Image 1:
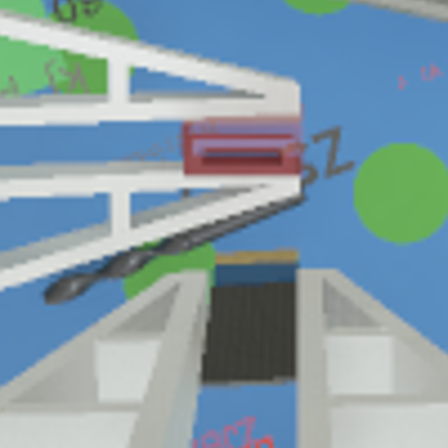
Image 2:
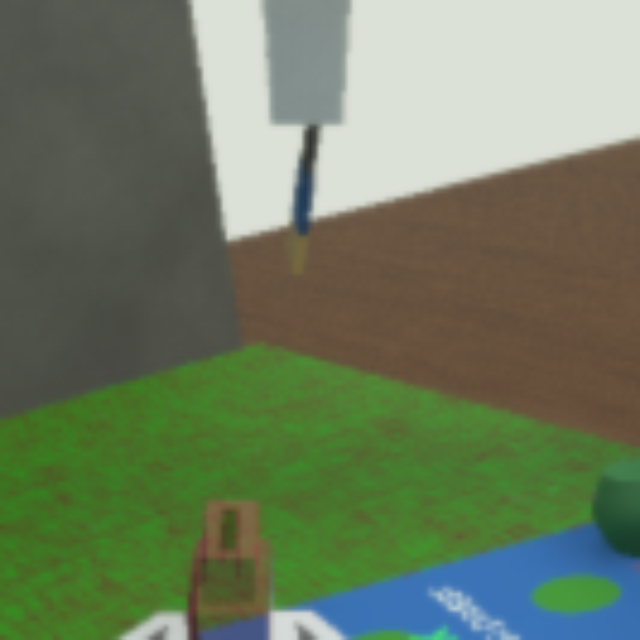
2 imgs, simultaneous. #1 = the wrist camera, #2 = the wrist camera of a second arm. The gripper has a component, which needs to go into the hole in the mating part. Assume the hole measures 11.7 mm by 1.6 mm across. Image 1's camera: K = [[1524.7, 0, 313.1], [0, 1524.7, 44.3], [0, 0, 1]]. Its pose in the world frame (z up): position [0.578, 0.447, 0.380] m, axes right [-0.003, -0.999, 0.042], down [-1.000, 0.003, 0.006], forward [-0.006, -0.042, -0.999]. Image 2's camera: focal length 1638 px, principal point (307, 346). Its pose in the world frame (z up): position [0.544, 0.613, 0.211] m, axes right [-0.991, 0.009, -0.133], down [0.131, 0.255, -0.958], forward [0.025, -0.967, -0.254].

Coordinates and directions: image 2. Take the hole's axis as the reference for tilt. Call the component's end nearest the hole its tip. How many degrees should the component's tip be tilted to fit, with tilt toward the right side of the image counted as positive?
8°
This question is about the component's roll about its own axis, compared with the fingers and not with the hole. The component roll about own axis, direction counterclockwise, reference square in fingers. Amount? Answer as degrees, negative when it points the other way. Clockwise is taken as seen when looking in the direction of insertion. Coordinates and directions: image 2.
2
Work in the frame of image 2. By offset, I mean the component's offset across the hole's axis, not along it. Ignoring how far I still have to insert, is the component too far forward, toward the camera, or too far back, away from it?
It's too far back.
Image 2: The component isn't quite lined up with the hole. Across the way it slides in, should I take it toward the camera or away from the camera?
toward
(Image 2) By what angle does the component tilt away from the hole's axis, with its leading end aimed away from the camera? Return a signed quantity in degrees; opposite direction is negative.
0
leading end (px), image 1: (257, 254)
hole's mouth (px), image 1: (241, 157)
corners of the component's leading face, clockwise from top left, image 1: (216, 253), (298, 248), (299, 255), (216, 260)
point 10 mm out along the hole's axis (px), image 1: (238, 171)
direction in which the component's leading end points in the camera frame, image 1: [-0.01, -0.27, 0.96]
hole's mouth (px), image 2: (229, 528)
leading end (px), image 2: (294, 260)
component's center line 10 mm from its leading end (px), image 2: (307, 165)
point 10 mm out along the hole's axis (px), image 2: (227, 440)
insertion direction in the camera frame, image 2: [0.01, 0.96, 0.29]
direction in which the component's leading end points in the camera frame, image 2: [-0.14, 0.95, 0.28]
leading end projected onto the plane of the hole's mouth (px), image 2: (297, 515)
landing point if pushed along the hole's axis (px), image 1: (262, 204)
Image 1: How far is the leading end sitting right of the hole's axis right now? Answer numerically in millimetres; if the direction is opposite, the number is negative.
3
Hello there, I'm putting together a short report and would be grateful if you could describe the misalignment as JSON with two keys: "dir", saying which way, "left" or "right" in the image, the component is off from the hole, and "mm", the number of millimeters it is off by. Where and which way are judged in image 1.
{"dir": "right", "mm": 3}
